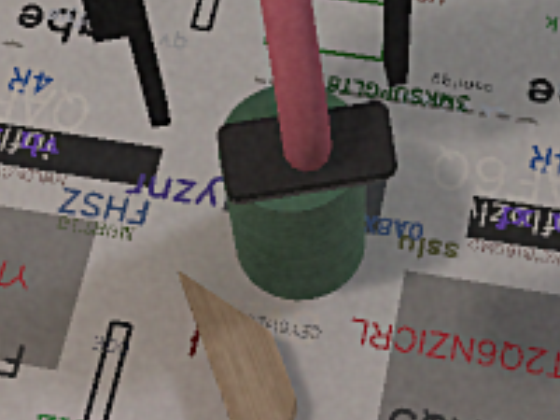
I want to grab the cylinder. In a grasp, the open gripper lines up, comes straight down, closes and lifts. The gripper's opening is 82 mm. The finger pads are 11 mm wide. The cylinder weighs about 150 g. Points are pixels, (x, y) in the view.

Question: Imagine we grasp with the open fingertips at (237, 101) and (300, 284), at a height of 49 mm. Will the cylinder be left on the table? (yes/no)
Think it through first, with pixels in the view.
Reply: Way in: clear.
The fingers overlap it by 28 mm from their tips.
Width at the pads: 51 mm
Once gripped, the pads press on it about 10° from head-on.
Weight: about 150 g
Center of mass: (296, 196), 10 mm horizontally from the middle of where it's gripped
The pads can hold that.
Answer: no
